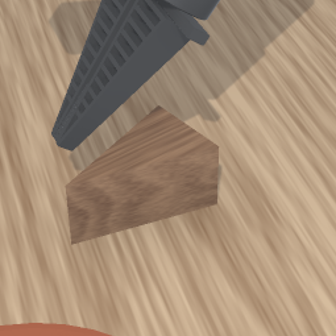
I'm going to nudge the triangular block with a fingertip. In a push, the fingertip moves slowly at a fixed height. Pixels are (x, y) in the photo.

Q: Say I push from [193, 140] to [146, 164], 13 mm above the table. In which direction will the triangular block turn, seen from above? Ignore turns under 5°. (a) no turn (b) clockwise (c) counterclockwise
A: c
